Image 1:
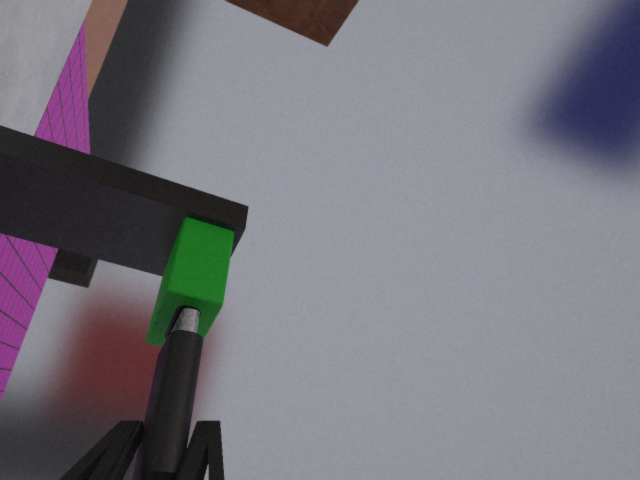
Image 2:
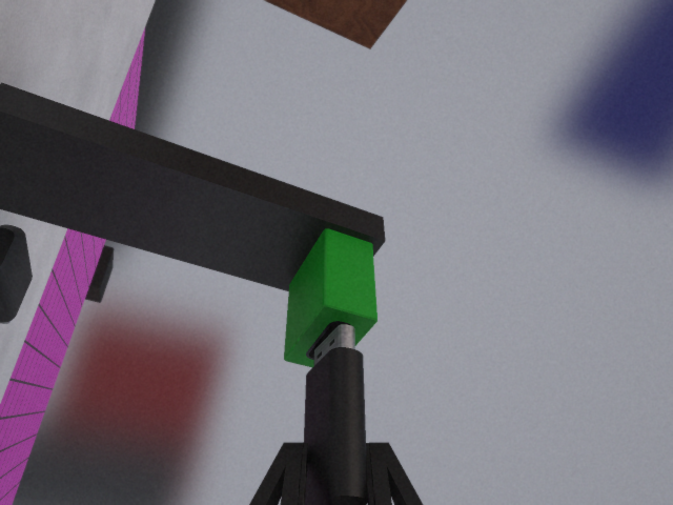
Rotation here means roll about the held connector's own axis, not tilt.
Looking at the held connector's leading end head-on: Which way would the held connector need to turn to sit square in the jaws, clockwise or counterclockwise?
Clockwise
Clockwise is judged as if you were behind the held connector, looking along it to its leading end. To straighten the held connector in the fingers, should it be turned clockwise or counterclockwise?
Counterclockwise
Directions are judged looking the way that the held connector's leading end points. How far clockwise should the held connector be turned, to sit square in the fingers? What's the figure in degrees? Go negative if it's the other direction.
-26
